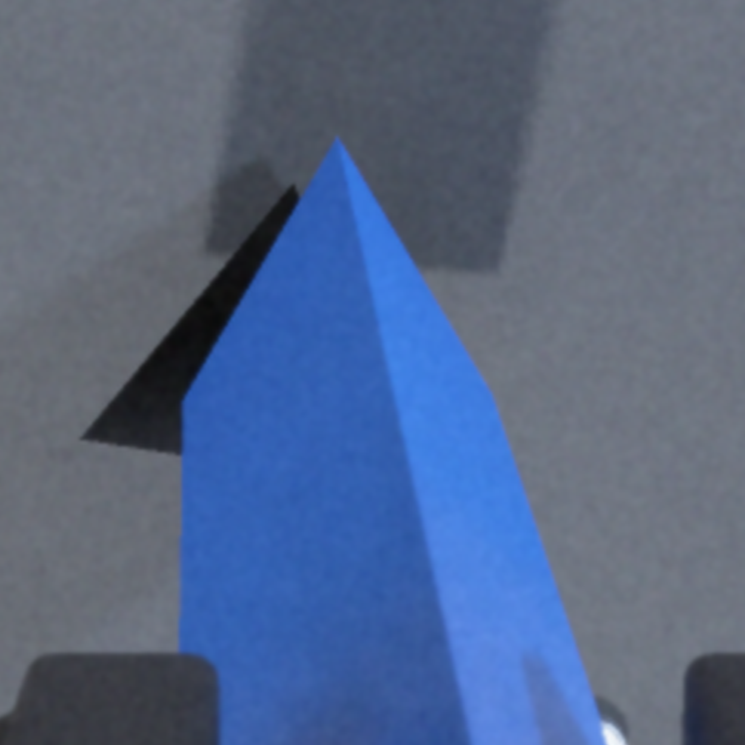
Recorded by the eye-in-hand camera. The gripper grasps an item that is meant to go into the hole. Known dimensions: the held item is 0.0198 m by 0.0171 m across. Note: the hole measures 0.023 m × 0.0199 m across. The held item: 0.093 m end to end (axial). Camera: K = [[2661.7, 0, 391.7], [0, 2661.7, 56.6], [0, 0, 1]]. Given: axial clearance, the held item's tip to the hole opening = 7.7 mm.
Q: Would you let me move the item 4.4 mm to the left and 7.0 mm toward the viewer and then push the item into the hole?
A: No. That move goes the wrong way. Tilt the item's tail end 4° to the left, pivoting on its tip. Roll it 9° clockwise, as seen from its tail end. Shift the item 4.4 mm to the left and 7.0 mm away from the viewer. Then guide it straight in.
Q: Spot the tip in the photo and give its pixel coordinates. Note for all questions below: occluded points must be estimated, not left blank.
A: [337, 311]
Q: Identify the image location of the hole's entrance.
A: [262, 372]
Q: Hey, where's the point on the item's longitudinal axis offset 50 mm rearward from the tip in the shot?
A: [393, 631]
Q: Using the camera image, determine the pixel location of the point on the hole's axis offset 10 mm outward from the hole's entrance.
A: [254, 418]
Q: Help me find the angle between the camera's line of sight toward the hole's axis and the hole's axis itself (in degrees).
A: 17°
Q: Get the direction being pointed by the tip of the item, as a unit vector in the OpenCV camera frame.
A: [-0.07, -0.20, 0.98]
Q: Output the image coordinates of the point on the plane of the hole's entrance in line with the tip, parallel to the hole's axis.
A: [340, 280]
